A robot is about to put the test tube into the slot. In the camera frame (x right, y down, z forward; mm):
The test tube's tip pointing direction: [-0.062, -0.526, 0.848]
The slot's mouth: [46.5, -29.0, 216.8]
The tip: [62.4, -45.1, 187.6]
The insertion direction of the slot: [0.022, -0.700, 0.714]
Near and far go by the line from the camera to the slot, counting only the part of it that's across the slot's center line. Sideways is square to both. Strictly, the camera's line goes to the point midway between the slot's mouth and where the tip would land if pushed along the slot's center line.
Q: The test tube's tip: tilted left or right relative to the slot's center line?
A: left

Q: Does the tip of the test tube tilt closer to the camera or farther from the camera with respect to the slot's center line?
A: farther

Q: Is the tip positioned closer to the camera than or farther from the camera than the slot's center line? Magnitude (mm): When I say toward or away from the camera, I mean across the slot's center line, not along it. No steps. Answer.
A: 22.7 mm closer

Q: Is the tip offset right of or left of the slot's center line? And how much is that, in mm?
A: 27.6 mm right
